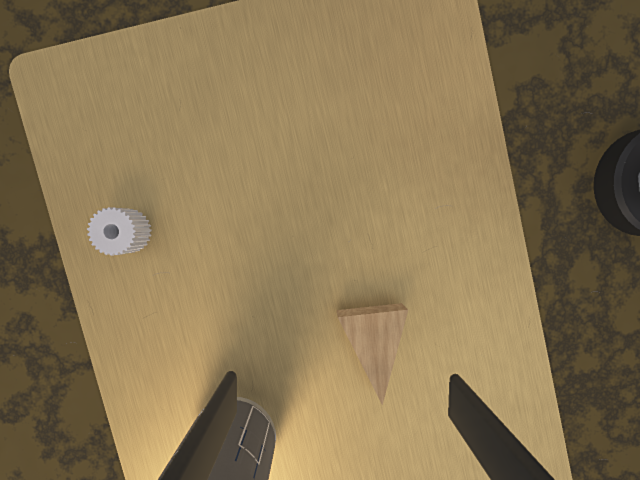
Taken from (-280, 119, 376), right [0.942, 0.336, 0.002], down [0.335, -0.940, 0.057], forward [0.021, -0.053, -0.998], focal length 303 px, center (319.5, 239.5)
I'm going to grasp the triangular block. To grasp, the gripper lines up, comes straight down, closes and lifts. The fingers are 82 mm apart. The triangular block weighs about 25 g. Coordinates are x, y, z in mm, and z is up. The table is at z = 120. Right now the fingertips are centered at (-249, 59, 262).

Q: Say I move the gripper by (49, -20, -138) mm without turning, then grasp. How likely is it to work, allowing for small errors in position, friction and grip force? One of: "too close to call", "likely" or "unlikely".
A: too close to call
